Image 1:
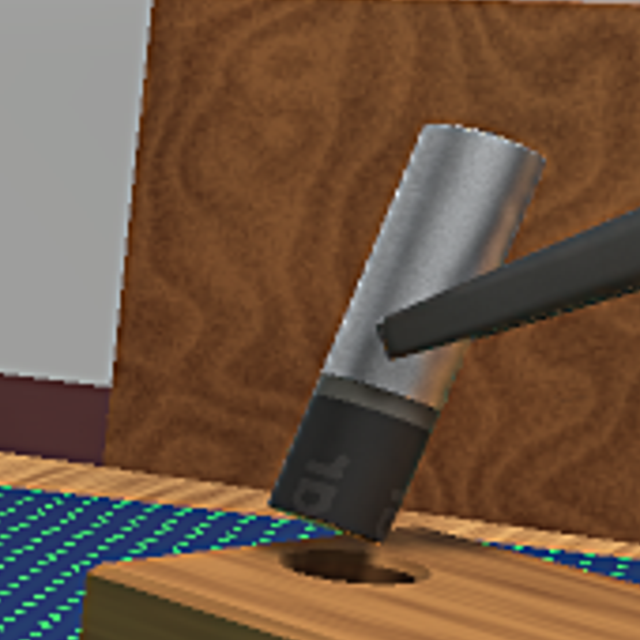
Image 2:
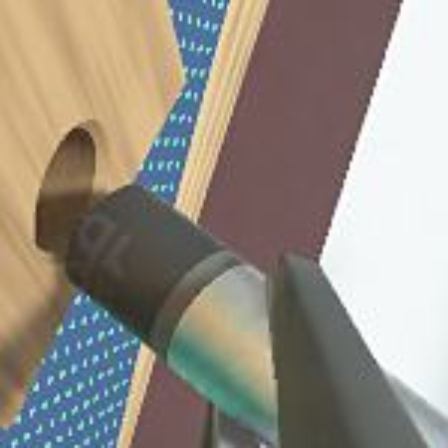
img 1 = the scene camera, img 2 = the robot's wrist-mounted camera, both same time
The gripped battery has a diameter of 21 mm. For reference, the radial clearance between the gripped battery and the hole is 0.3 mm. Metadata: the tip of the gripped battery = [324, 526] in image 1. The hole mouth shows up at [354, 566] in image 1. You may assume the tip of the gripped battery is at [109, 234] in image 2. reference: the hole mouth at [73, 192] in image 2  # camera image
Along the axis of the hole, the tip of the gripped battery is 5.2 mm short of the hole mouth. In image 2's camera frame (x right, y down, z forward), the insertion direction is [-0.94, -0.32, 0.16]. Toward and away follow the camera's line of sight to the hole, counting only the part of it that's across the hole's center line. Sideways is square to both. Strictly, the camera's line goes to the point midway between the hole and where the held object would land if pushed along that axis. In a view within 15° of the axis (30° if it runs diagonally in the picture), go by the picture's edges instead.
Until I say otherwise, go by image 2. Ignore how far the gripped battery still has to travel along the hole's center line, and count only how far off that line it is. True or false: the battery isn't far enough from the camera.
False
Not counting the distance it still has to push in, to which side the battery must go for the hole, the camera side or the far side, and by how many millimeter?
To the camera side, 7.9 mm.
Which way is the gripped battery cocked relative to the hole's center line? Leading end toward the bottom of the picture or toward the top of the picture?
Up
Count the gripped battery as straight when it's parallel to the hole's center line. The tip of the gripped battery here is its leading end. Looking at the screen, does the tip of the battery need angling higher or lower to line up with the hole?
Lower
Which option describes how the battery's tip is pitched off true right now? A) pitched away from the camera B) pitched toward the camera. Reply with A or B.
A
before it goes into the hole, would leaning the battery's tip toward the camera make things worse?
no
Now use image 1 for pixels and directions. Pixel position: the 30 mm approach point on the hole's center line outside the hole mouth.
[378, 396]
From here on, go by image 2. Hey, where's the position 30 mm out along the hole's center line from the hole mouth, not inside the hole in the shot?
[239, 244]
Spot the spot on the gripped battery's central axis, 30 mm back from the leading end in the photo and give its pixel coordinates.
[236, 337]
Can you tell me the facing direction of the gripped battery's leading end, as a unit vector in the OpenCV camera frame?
[-0.76, -0.59, 0.28]
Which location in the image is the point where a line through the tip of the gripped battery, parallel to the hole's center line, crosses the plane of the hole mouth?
[83, 226]
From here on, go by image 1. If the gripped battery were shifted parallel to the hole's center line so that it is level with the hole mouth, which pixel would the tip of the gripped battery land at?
[320, 554]
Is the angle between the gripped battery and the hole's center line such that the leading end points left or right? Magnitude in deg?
Left, 14°
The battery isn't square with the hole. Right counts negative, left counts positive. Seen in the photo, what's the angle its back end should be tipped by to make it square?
14°
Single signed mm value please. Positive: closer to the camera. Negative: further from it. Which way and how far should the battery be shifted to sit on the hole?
7.3
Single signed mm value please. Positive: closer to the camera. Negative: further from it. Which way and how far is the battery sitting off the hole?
-7.3
